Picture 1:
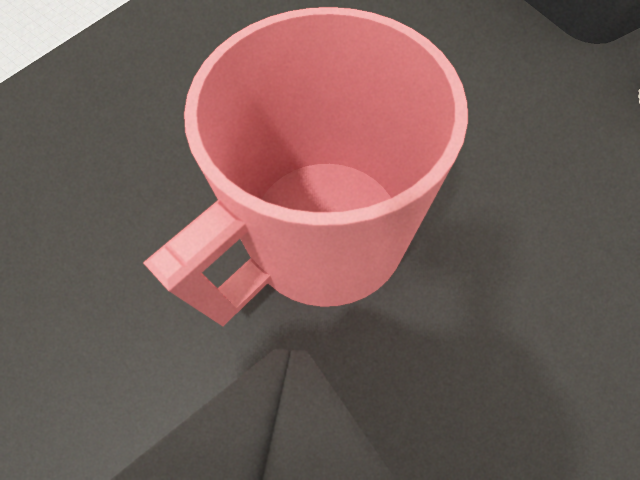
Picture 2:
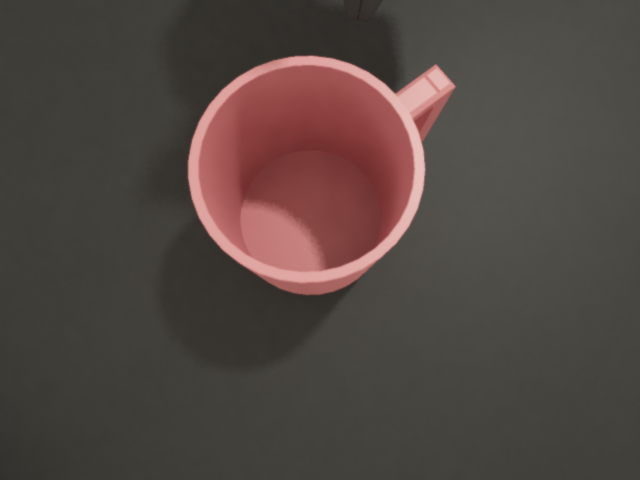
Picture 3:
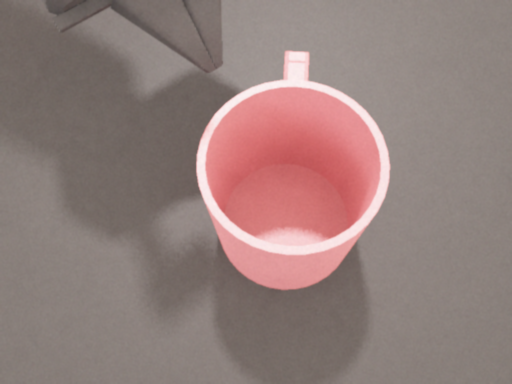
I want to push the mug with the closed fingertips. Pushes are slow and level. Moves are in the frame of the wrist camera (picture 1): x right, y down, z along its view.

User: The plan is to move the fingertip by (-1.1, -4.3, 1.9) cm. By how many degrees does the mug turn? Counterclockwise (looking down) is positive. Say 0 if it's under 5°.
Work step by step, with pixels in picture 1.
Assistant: The push goes from (291, 356) to (260, 199).
In picture 1, it goes mostly up.
The center of mass is at (316, 199). Projected to the push's height, it's at (313, 148).
The push's line passes left of the center of mass.
Pushing up, left of the center of mass, turns it clockwise.
Answer: -11

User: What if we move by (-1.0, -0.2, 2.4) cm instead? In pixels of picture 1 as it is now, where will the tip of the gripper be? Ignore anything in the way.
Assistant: (267, 327)

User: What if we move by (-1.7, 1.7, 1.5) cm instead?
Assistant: (237, 395)

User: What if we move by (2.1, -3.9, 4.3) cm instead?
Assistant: (355, 217)
